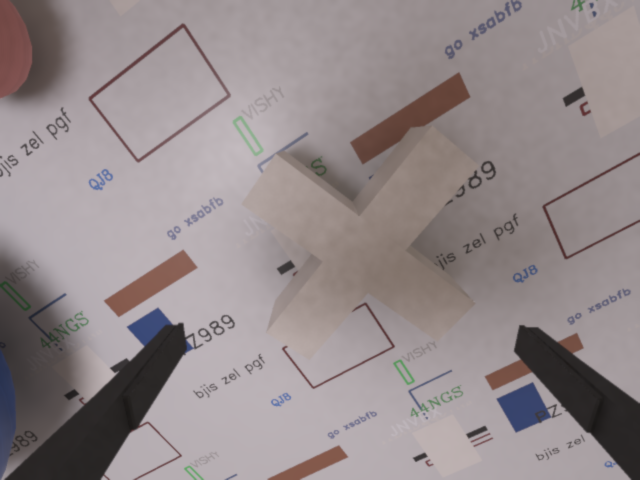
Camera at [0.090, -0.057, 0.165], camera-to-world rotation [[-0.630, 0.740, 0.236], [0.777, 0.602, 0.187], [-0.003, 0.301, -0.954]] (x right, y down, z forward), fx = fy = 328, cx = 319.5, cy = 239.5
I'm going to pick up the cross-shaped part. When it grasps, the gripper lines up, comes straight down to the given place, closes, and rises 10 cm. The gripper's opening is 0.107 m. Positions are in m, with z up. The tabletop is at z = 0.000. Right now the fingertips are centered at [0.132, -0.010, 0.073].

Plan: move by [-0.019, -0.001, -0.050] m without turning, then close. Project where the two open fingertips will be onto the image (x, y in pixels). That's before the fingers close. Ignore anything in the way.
[249, 243] and [484, 244]

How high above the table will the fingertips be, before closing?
0.022 m

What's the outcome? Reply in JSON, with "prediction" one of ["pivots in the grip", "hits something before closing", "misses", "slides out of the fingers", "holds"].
{"prediction": "holds"}

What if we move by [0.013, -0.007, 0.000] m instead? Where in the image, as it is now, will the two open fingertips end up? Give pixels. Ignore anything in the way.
[145, 350] and [469, 353]

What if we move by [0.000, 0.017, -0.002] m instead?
[229, 359] and [545, 361]

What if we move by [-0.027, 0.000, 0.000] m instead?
[232, 276] and [583, 279]

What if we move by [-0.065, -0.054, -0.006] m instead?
[151, 46] and [555, 48]
